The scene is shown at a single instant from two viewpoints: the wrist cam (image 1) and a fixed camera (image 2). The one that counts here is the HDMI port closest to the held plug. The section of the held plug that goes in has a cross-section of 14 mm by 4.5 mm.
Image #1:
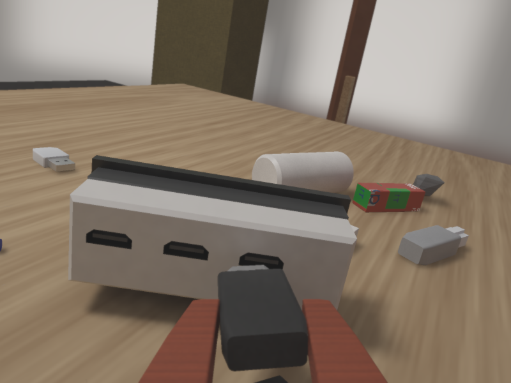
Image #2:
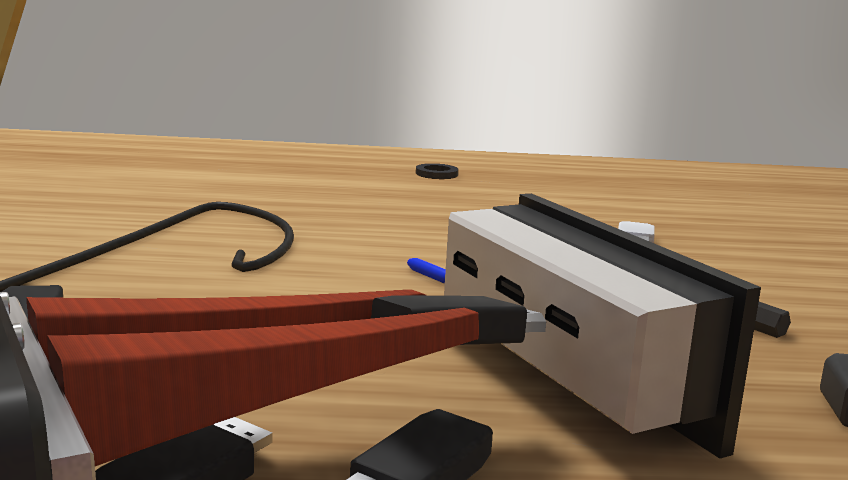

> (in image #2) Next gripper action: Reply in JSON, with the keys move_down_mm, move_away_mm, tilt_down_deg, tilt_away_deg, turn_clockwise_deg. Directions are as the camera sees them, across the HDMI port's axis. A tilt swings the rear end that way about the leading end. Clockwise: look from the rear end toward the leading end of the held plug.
{"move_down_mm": 1.7, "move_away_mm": -4.1, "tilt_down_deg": 6, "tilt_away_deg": 9, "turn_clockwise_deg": 10}
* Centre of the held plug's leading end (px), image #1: [248, 272]
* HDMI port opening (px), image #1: [261, 261]
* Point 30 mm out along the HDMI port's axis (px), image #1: [263, 318]
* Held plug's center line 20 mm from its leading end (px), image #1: [255, 301]
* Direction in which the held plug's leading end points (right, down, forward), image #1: [-0.12, -0.21, 0.97]
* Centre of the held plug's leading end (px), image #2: [528, 318]
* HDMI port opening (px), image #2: [561, 319]
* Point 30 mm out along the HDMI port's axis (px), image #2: [464, 335]
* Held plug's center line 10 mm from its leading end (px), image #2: [499, 318]
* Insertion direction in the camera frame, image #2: [0.88, -0.09, 0.46]
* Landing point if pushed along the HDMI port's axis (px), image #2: [552, 314]
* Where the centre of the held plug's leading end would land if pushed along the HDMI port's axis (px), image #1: [248, 260]
